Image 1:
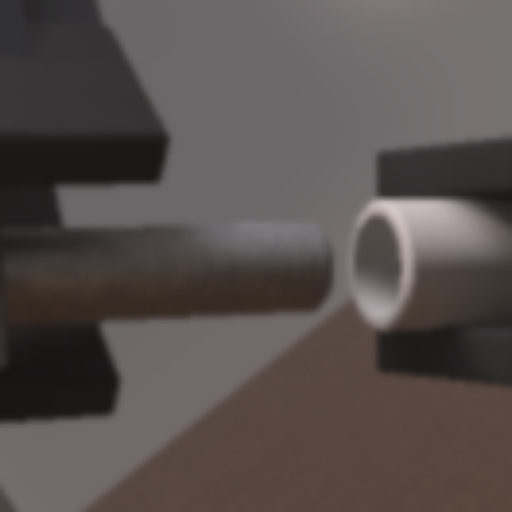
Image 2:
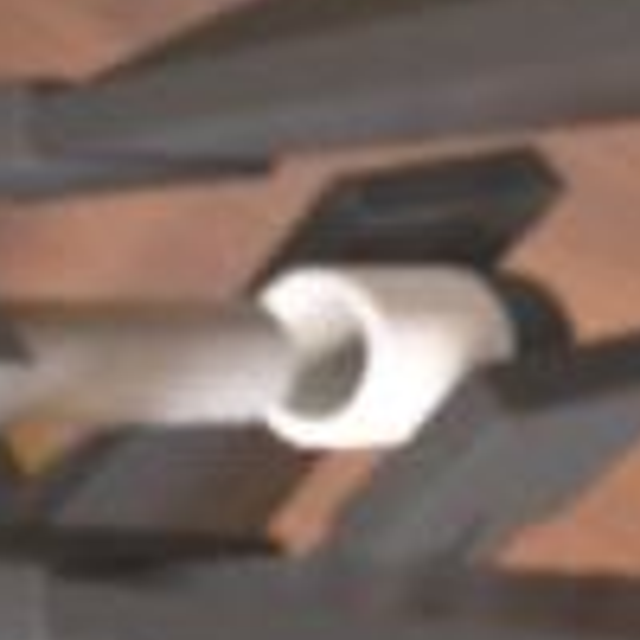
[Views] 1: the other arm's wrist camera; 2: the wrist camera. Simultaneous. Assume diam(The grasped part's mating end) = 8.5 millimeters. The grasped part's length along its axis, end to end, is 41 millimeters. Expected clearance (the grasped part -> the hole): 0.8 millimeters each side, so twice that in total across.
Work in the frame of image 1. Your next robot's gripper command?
It's lined up and straight, so push it straight in.

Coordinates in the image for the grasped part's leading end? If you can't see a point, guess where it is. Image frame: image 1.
(318, 267)

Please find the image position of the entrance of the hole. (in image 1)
(377, 265)

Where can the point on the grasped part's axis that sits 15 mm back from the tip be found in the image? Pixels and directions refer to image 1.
(166, 272)

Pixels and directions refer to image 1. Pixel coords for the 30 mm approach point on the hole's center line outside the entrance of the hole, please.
(70, 275)

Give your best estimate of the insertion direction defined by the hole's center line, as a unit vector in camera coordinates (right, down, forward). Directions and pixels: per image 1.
[0.93, -0.03, 0.35]

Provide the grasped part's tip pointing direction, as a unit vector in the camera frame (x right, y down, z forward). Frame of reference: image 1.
[0.93, -0.03, 0.35]

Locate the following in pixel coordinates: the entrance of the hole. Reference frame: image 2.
(311, 355)

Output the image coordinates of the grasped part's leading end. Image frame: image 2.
(253, 357)

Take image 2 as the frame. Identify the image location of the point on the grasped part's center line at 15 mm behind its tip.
(101, 360)

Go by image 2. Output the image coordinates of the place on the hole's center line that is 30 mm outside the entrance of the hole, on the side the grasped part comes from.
(2, 363)

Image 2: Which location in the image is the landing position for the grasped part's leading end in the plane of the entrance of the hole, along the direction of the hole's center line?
(311, 355)

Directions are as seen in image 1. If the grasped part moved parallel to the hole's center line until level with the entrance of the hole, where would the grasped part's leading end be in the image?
(377, 265)
